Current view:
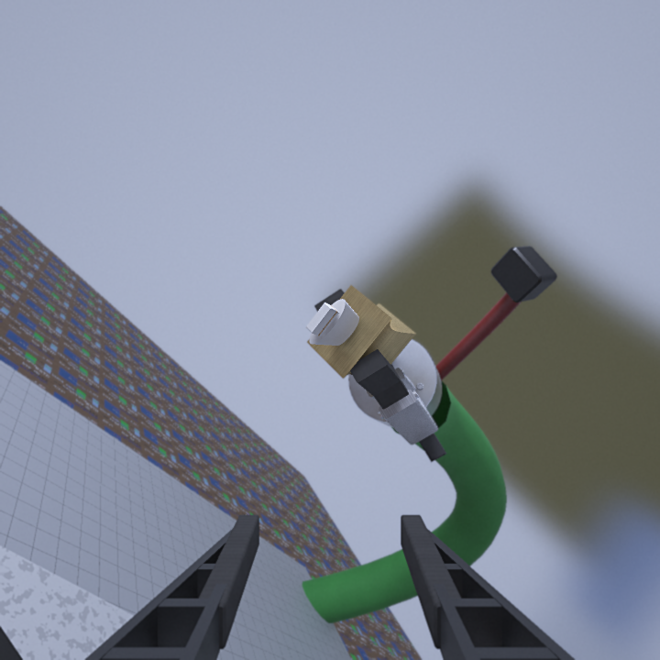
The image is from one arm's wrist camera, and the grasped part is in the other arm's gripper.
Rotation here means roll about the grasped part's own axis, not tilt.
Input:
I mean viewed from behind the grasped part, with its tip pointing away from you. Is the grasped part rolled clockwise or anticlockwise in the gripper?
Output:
clockwise
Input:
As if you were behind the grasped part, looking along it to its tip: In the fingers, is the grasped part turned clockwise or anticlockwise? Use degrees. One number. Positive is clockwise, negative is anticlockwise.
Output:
16
